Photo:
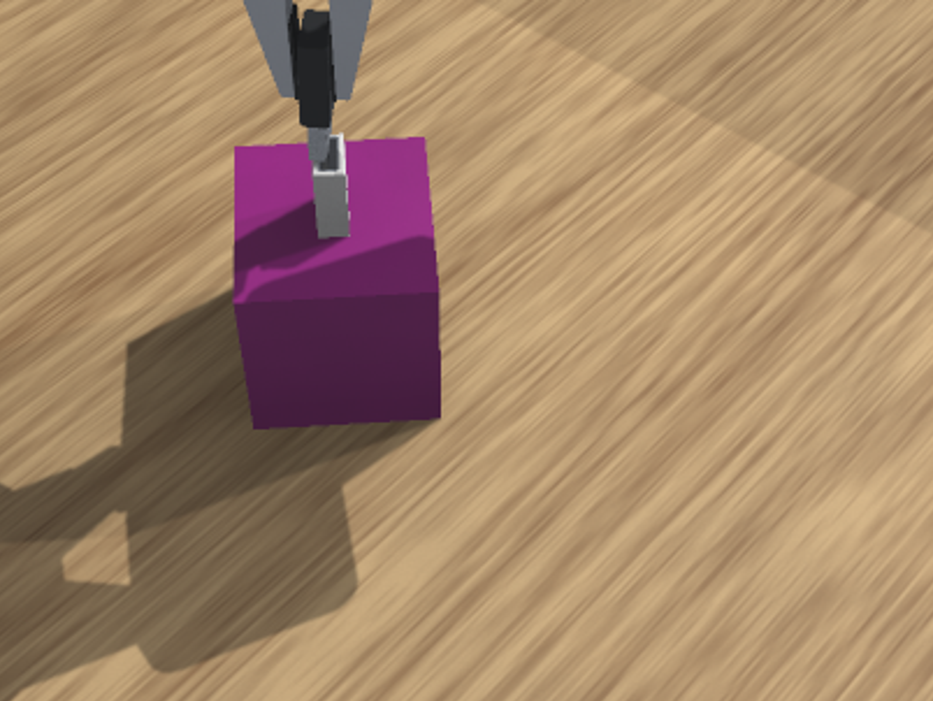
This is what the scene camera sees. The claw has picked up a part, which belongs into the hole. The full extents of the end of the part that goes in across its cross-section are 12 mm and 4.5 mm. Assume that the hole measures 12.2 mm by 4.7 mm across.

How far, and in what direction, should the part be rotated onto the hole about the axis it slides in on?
9 degrees counterclockwise

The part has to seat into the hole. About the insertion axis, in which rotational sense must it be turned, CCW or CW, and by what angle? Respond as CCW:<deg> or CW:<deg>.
CCW:9

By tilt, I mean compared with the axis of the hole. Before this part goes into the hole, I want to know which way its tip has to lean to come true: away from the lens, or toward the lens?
Toward the lens

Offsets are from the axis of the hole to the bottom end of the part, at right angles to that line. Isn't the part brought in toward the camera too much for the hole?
No

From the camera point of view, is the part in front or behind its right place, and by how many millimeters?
Behind, 3.1 mm

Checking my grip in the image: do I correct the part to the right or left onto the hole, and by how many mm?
Right, 1.8 mm

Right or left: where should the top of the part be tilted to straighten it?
left
